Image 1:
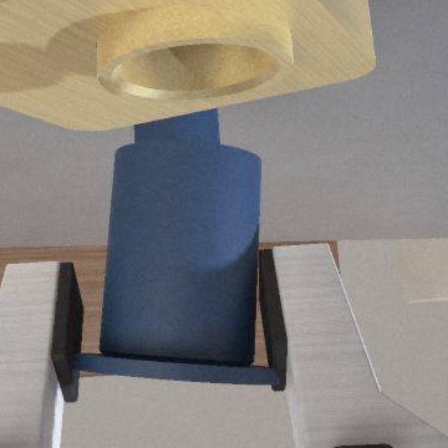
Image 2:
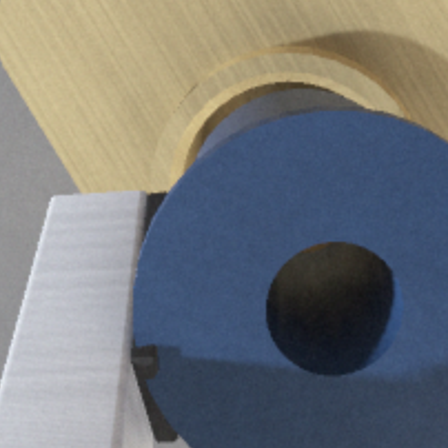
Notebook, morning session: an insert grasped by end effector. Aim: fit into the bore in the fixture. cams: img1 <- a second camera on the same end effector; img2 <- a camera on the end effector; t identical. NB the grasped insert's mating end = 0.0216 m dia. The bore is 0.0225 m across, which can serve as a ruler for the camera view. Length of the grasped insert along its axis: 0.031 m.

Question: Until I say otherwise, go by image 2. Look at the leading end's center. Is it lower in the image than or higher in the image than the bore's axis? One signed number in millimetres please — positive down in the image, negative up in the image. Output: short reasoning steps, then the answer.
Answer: Leading end at (301, 201), bore at (289, 191)
Gap along the axis ≈ 12.3 mm
Pushed straight in, it lands at (305, 171)
Its miss has a component of 19.5 px up in the image
Scale that way ≈ 9.51 px/mm
Offset = 19.5 / 9.51 = 2.1 mm
So: -2.1
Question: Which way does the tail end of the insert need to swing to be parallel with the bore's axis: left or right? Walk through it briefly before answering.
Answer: Leading end at (301, 201)
30 mm back along its center line: (333, 305)
If it were straight, that would be at (284, 304)
The difference has a component of 49.1 px right
At about 13.76 px/mm, that's 49.1 / 13.76 = 3.6 mm
Its tail end leans asin(3.6 / 30) = 7° that way, so its leading end points left
So: left
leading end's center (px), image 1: (187, 159)
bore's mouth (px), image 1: (195, 74)
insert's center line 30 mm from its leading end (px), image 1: (175, 370)
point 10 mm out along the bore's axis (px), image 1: (199, 140)
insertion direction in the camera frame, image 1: [-0.05, -0.97, 0.23]
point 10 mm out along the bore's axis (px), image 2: (283, 216)
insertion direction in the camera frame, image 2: [0.05, -0.10, 0.99]
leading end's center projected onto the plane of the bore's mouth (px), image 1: (182, 79)
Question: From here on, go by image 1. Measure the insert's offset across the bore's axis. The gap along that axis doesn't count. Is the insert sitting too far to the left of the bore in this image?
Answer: Yes
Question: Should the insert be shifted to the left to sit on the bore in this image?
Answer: No
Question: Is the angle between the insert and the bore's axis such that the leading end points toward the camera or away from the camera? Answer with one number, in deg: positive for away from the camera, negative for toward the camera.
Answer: 1
